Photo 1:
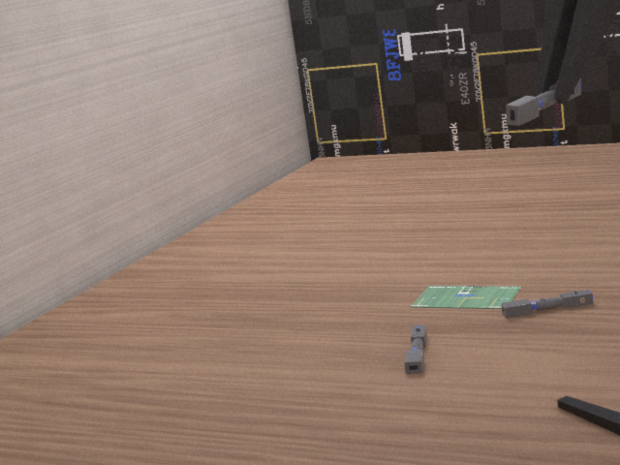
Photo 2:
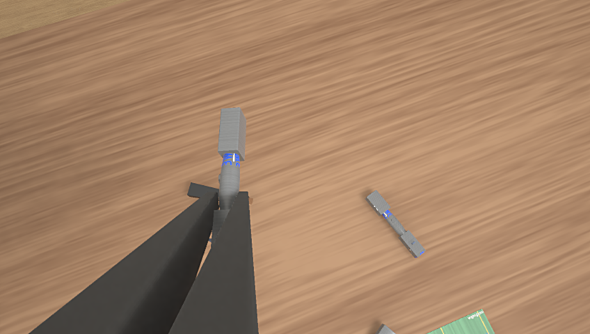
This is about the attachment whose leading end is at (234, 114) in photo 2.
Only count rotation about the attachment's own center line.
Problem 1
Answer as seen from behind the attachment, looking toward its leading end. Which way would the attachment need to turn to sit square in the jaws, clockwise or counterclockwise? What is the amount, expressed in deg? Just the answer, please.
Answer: 6° clockwise

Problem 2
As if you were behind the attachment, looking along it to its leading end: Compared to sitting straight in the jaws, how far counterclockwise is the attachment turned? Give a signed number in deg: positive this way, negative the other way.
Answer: 6

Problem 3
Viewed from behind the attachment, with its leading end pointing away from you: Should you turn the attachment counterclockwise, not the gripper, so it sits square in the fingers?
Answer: No

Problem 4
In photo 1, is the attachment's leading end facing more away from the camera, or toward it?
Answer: Toward
